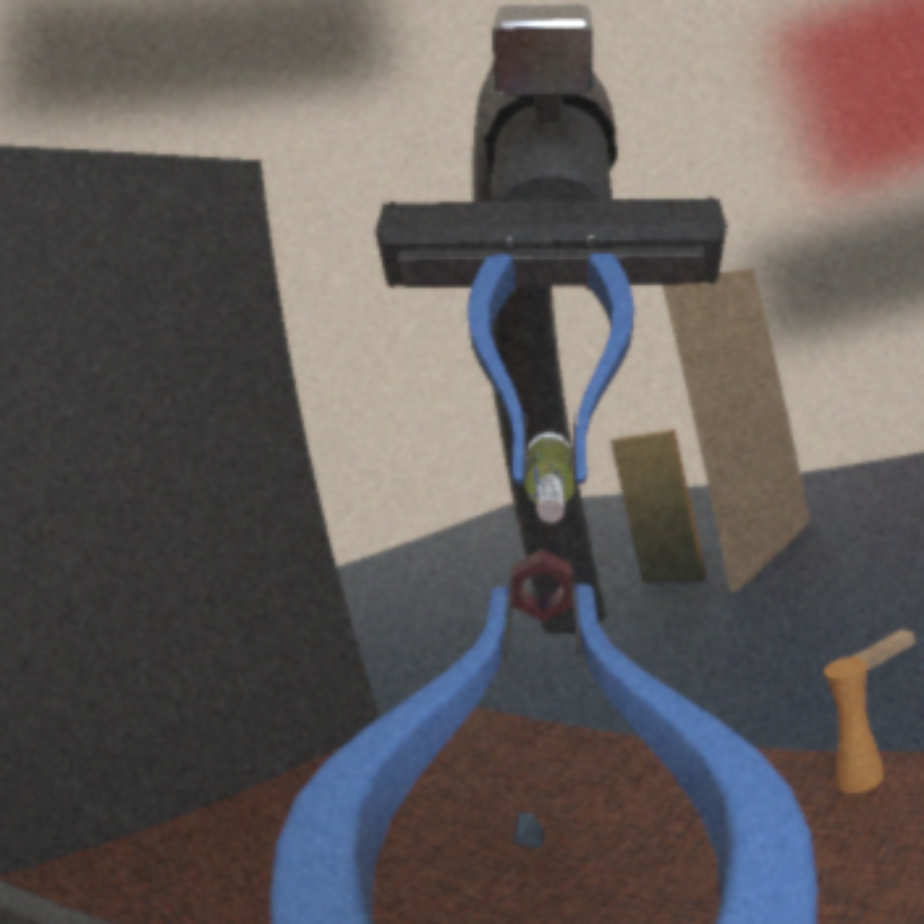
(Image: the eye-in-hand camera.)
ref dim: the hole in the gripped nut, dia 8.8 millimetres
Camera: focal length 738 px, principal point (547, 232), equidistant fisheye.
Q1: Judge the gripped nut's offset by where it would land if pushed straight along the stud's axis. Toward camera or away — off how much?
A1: 3 mm toward the camera.

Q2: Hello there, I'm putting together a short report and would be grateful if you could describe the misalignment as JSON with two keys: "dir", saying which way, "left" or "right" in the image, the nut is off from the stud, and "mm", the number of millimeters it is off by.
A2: {"dir": "left", "mm": 2}

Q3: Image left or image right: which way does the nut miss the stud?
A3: Image left
